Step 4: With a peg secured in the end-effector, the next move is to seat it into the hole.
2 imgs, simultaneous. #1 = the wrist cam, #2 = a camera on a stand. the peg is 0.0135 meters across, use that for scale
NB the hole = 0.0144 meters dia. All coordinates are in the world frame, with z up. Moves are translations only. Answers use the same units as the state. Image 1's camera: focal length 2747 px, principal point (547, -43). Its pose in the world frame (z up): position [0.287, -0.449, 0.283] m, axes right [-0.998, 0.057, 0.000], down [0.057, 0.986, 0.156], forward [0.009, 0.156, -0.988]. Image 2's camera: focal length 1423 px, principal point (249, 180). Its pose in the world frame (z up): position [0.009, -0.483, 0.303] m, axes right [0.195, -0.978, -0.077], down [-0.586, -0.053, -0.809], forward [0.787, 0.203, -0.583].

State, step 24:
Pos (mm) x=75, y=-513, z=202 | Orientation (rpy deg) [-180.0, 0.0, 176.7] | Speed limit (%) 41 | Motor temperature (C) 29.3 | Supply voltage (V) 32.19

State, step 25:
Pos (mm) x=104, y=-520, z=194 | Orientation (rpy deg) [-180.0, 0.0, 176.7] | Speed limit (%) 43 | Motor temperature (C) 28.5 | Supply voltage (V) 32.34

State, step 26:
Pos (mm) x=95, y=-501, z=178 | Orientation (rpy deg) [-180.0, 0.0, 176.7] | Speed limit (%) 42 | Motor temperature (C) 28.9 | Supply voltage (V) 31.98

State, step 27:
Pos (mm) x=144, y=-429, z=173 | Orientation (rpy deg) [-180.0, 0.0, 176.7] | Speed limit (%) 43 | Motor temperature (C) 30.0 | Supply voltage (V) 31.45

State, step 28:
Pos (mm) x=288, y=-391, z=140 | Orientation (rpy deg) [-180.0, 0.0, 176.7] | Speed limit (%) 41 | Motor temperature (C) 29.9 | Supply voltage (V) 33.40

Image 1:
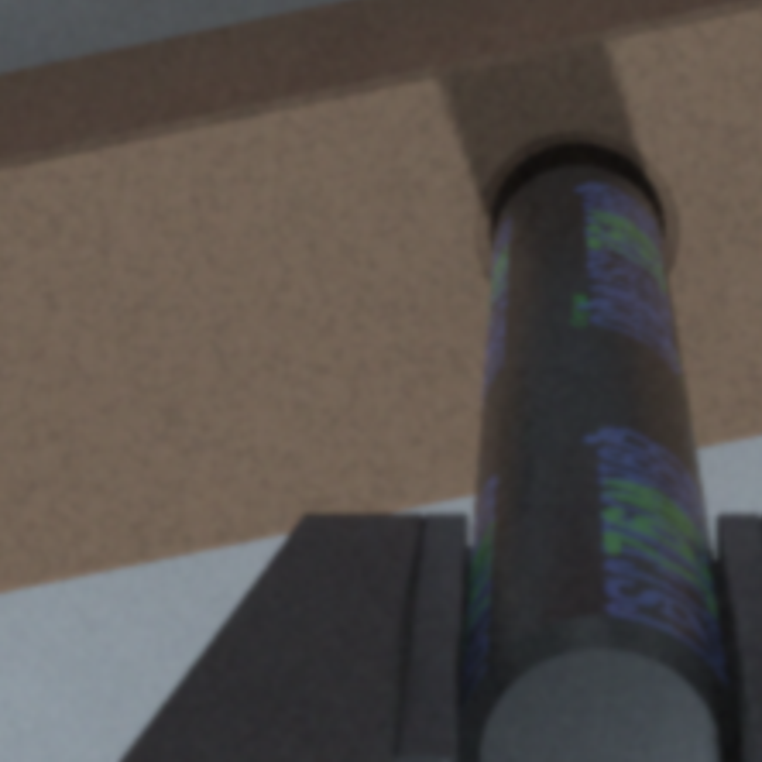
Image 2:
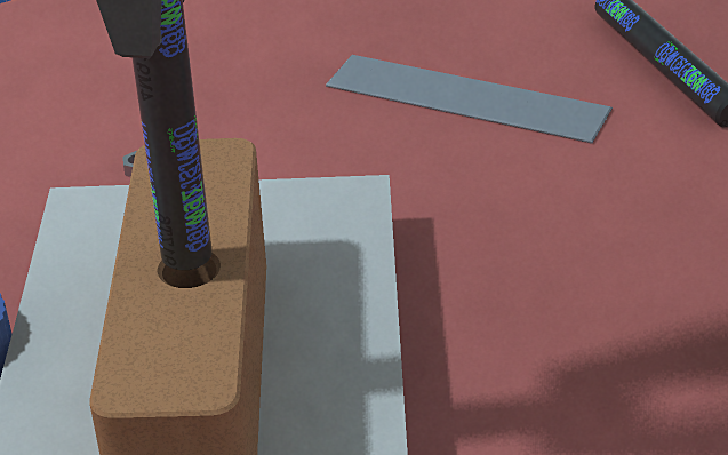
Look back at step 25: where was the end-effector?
x=104, y=-520, z=194
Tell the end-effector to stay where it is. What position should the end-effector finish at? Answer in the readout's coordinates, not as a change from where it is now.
x=288, y=-391, z=140
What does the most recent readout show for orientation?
[-180.0, 0.0, 176.7]
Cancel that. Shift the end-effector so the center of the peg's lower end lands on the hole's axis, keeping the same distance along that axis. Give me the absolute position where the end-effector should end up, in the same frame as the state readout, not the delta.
x=288, y=-391, z=140
